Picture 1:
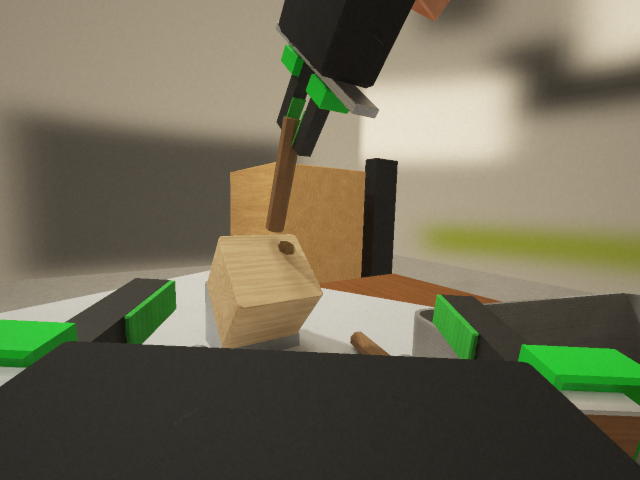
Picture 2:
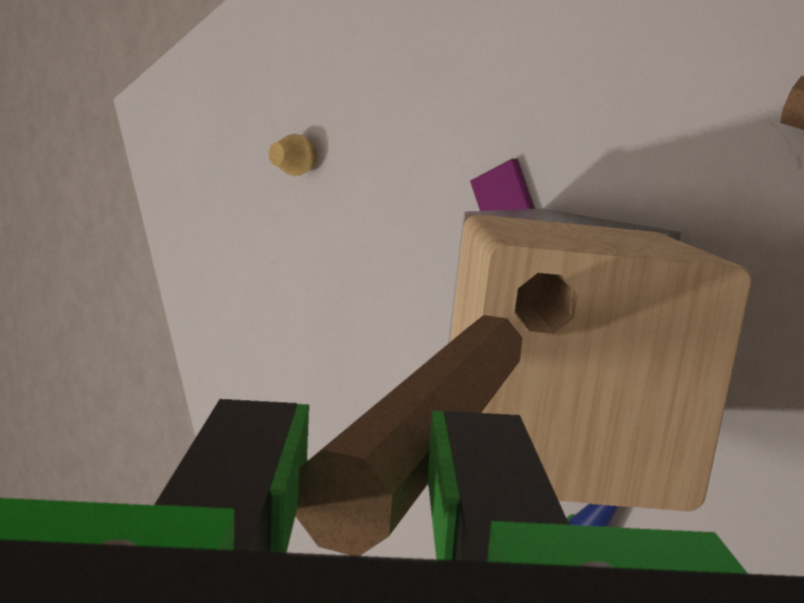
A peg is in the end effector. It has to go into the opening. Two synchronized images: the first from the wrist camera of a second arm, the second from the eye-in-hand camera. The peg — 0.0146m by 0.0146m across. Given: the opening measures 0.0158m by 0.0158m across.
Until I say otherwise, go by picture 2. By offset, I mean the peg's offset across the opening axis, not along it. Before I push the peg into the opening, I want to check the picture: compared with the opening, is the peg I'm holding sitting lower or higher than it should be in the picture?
lower
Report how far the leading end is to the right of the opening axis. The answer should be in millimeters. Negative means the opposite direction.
-15.0
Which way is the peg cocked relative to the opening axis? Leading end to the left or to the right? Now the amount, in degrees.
right, 21°
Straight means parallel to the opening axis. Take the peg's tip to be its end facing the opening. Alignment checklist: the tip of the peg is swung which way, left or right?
right
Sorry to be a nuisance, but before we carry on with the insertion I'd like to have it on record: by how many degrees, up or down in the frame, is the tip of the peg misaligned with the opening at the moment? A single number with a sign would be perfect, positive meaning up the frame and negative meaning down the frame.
-2°
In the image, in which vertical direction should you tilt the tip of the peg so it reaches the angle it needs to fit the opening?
Up
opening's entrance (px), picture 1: (286, 247)
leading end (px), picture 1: (274, 229)
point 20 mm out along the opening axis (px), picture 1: (294, 231)
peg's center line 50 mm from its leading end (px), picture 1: (284, 172)
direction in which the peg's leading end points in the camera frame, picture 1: [-0.22, 0.90, 0.39]
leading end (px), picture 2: (492, 344)
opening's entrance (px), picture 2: (546, 303)
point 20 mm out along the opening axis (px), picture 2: (563, 323)
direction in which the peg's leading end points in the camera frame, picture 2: [0.33, -0.18, 0.93]
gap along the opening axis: 9.2 mm
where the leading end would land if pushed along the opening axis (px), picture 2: (487, 334)
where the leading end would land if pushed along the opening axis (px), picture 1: (271, 236)
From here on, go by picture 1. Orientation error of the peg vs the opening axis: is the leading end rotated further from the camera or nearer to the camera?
nearer
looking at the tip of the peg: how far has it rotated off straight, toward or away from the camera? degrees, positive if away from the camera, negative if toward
-17°
